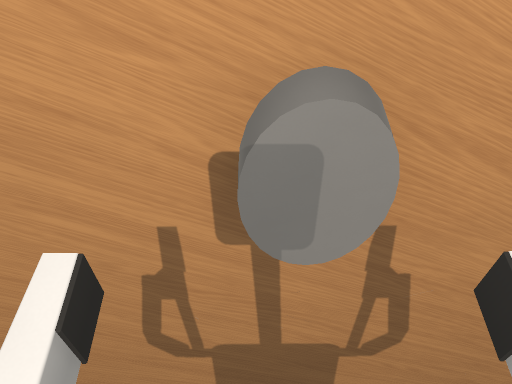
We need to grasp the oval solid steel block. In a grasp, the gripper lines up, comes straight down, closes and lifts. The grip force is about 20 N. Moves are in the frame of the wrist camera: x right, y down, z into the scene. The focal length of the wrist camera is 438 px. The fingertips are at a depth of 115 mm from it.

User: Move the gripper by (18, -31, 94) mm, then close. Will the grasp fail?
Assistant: No.

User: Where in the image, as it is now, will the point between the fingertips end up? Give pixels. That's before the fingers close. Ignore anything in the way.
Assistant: (314, 171)

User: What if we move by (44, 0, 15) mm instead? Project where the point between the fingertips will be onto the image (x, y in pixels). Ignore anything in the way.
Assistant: (433, 263)

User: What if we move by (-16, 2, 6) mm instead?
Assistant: (233, 276)
